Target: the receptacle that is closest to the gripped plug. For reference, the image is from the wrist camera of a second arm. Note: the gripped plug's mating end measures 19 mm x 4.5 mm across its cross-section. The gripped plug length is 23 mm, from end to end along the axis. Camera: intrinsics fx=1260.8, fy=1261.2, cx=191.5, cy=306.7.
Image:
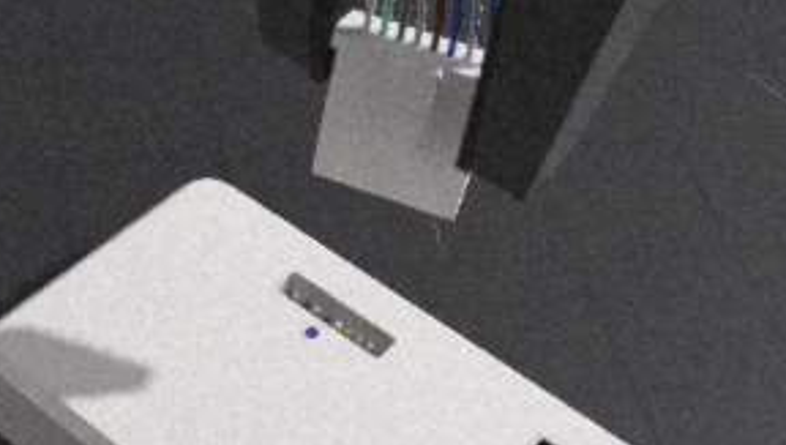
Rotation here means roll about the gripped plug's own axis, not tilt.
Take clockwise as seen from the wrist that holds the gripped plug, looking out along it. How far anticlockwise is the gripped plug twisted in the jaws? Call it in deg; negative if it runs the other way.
19
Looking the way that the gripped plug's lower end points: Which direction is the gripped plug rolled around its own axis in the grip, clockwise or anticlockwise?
Anticlockwise
